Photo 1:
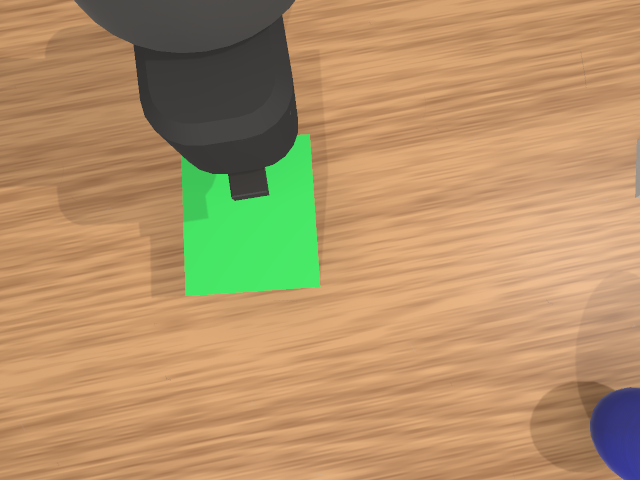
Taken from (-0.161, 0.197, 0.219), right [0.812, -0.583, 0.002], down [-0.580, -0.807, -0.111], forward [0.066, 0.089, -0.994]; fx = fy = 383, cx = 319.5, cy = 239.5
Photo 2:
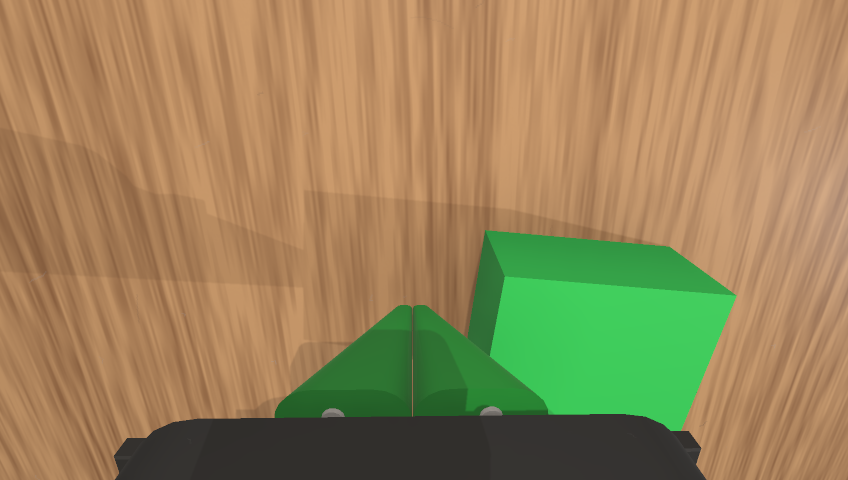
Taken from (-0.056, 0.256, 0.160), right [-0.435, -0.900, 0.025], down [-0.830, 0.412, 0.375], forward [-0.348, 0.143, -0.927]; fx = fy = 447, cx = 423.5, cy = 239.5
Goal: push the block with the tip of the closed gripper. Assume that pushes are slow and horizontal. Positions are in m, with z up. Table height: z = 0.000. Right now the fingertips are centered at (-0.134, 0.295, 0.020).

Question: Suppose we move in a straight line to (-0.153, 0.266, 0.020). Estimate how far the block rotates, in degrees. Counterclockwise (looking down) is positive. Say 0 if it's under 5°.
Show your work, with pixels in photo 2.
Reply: The push goes from (412, 317) to (504, 327).
In photo 2, it goes mostly right.
The center of mass is at (577, 335).
The push's line passes through the center of mass.
Pushing right, through the center of mass, slides it with almost no turn.
Answer: 0
